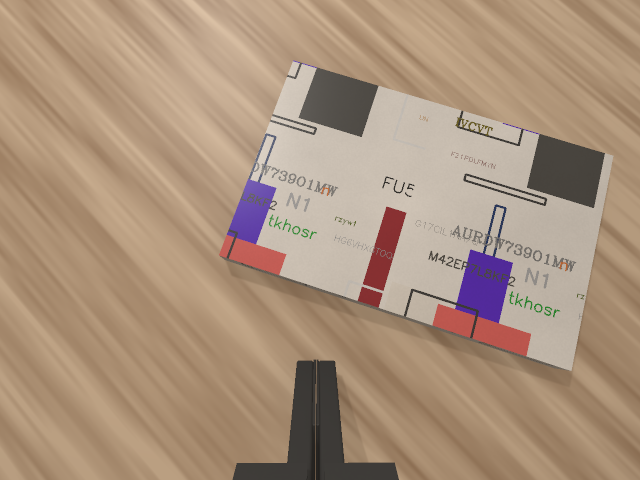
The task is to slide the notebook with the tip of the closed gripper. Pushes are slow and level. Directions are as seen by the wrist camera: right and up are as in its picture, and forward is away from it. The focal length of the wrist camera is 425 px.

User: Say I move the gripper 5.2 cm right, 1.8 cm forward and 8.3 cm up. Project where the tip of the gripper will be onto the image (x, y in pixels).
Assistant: [443, 170]

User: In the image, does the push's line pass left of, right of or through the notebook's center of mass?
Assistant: Through it

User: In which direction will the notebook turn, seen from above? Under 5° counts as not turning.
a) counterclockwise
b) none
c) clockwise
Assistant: b

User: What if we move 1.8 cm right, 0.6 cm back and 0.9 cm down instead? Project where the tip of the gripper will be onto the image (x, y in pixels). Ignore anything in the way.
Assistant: [366, 416]
